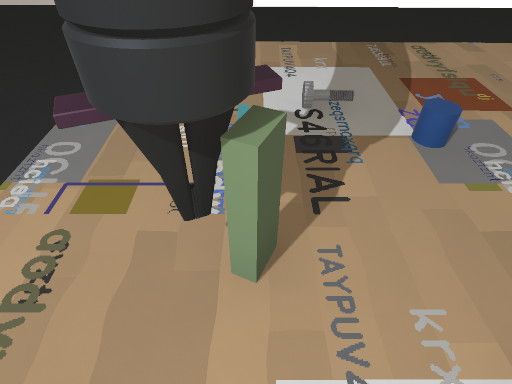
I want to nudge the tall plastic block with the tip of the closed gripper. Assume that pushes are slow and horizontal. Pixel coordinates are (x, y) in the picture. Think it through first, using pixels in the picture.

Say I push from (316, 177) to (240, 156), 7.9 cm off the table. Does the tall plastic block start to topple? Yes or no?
Center of mass: (255, 204)
The push is 7.9 cm up, and the edge of the base is 0.9 cm past the center of mass.
Tipping takes table friction over about 0.1, and most tables have more.
Answer: Yes
